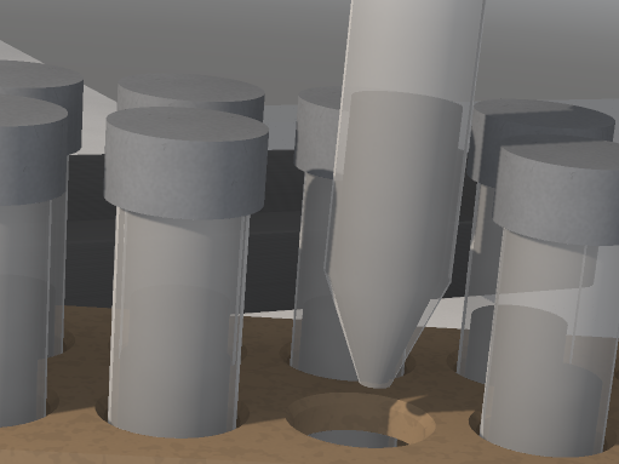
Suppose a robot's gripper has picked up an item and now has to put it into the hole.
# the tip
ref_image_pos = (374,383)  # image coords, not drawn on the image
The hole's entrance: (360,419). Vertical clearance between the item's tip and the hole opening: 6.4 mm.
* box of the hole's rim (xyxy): [293, 395, 426, 444]
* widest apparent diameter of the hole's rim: 133 px
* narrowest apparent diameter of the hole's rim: 48 px
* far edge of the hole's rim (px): (362,396)
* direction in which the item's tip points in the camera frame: [-0.11, 0.95, 0.29]
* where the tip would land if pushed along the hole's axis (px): (371,414)
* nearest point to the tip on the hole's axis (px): (363,387)
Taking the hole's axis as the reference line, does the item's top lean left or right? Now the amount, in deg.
right, 1.2°
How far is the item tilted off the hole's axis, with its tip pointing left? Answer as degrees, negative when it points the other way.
1.2
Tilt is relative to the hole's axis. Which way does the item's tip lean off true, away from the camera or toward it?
Toward
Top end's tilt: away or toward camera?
away
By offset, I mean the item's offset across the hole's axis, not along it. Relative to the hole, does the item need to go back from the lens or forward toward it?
Forward toward the lens, 2.8 mm.
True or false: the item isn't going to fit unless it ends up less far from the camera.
True
